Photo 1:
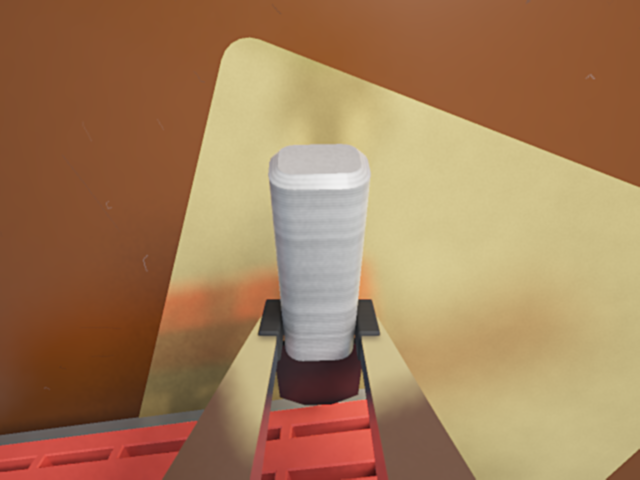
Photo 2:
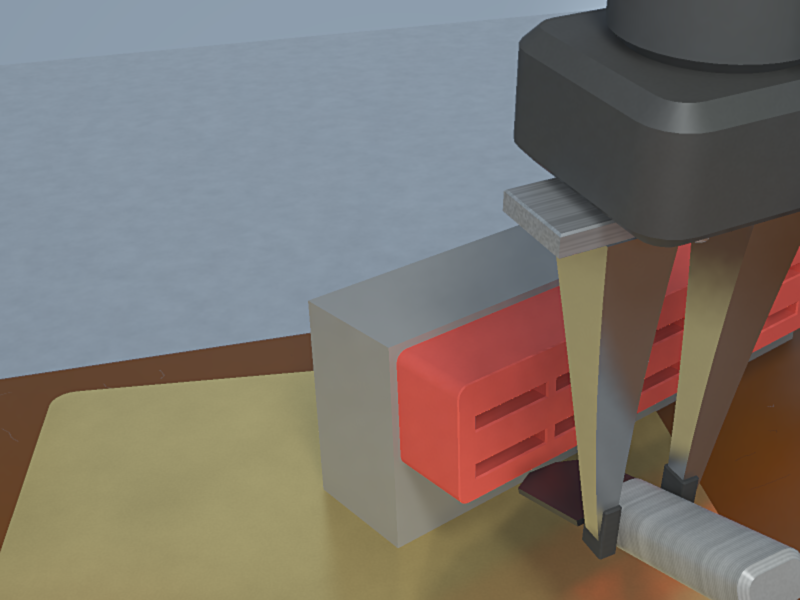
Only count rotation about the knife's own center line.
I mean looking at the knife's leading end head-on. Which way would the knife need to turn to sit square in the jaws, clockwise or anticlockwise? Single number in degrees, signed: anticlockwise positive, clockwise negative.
2

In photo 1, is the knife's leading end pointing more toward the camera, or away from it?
Away

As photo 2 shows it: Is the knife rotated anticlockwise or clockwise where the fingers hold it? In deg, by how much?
2 deg anticlockwise
